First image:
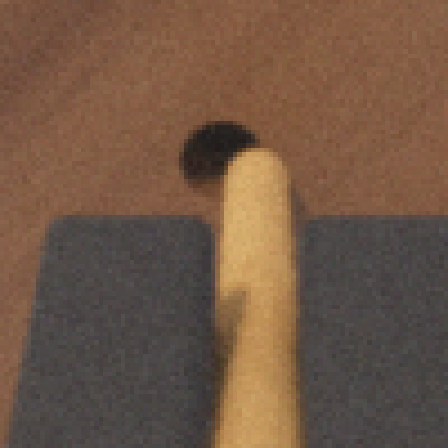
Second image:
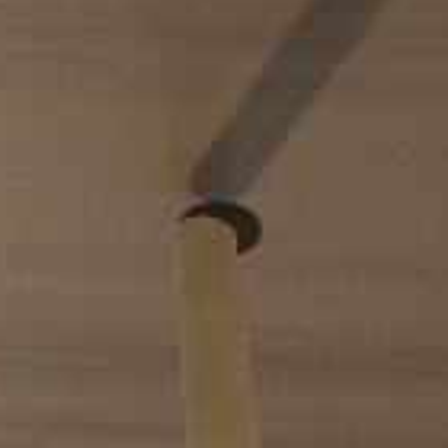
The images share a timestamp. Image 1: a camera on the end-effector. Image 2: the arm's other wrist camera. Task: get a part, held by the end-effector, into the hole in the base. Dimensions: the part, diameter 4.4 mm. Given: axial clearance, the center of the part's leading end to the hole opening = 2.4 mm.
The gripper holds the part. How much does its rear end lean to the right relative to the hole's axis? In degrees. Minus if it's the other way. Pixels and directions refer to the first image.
-1
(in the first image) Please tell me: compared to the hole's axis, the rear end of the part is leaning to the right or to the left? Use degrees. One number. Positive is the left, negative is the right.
1
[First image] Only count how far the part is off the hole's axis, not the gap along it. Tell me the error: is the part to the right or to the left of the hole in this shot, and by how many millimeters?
To the right, 2.5 millimeters
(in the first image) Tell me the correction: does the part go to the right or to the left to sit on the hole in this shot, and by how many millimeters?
To the left, 2.5 millimeters
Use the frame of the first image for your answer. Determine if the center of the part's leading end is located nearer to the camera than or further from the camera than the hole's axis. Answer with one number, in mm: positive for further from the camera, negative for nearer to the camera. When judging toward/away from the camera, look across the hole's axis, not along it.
0.5
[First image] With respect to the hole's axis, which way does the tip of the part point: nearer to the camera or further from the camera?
Further
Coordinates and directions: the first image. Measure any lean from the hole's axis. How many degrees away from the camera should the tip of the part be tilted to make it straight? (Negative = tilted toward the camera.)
-5°
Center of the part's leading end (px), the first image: x=257, y=179
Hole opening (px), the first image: x=222, y=161
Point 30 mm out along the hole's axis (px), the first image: x=218, y=369
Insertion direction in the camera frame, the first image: [-0.02, -0.26, 0.97]
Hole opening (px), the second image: x=219, y=229
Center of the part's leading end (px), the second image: x=204, y=235
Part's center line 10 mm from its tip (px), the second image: x=215, y=359
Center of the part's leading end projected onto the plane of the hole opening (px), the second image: x=200, y=209
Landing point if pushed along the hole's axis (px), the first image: x=256, y=167
